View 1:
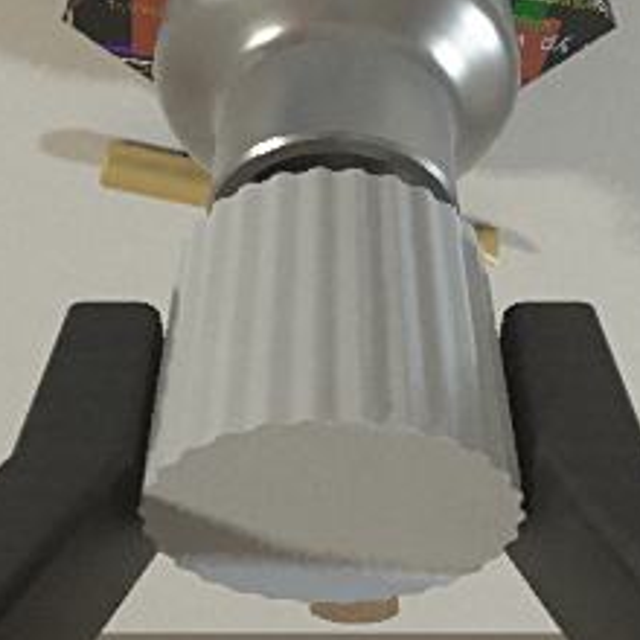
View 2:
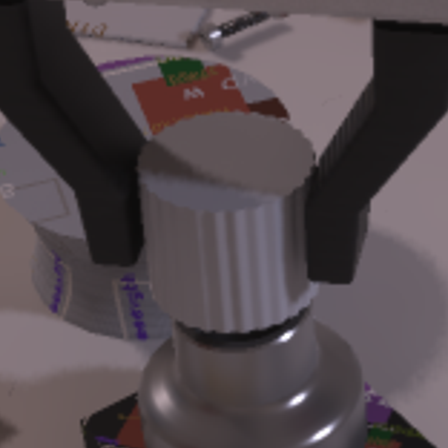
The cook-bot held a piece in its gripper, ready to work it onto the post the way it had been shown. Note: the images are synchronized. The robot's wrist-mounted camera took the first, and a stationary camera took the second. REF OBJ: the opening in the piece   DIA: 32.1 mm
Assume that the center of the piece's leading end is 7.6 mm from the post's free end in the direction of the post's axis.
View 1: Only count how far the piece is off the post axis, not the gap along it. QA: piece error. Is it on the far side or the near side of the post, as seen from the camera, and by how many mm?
Far side, 1.3 mm
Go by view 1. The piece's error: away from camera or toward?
Away from the camera.
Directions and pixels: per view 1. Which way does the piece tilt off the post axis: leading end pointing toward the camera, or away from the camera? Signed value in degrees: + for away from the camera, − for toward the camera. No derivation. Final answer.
3.7
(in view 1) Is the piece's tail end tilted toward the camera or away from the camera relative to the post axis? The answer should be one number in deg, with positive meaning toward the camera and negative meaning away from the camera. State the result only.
3.7
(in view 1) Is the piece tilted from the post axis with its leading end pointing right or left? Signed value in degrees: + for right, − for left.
-1.1
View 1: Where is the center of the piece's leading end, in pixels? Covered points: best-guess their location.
(331, 281)
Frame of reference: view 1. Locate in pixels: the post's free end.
(333, 225)
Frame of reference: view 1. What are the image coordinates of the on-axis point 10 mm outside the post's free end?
(331, 291)
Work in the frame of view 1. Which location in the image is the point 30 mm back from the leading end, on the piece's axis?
(331, 521)
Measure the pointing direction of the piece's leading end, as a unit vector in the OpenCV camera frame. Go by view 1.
[0.00, -0.70, 0.71]
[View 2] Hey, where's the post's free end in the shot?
(240, 302)
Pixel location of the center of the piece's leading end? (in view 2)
(235, 279)
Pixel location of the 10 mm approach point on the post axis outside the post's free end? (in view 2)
(235, 266)
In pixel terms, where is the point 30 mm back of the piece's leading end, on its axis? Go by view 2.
(226, 161)
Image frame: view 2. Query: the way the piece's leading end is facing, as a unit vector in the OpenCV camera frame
[0.02, 0.73, 0.68]
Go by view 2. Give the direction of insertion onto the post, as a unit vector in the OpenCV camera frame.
[0.05, 0.69, 0.72]
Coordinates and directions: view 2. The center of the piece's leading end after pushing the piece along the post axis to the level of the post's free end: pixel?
(238, 306)
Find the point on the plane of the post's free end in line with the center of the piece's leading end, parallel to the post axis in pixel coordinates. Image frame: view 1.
(333, 232)
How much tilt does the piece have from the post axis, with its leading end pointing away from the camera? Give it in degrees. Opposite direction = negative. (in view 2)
-3.2
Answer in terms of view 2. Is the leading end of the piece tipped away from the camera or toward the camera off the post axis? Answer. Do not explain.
Toward
